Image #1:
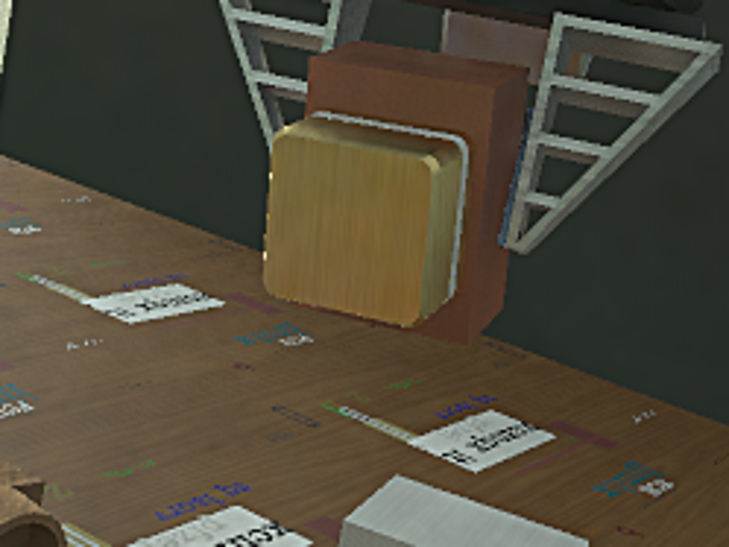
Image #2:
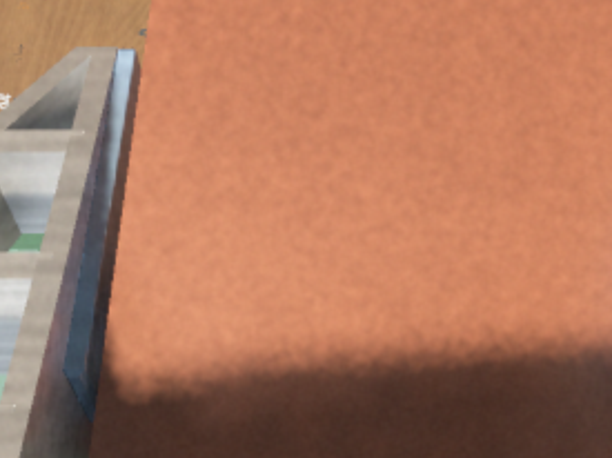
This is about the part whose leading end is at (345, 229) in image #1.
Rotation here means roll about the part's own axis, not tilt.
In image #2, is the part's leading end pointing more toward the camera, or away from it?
away

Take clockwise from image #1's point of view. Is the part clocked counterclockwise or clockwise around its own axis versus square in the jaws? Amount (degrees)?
4.1 degrees counterclockwise

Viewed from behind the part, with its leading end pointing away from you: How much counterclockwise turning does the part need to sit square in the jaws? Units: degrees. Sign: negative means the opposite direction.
4.1

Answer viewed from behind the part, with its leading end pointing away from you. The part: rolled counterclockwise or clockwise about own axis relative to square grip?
clockwise

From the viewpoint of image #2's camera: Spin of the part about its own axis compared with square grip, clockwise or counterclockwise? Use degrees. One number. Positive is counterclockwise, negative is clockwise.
-4.1
